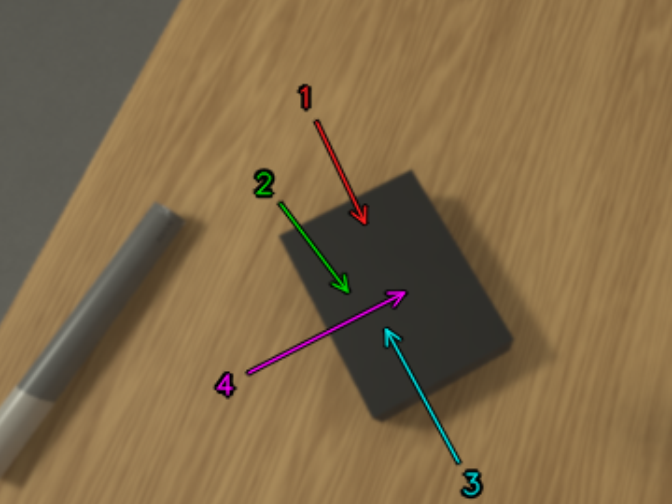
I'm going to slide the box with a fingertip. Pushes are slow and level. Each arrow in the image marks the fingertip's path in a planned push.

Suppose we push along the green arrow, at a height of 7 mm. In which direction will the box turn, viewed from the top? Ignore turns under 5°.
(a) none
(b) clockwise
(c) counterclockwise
c
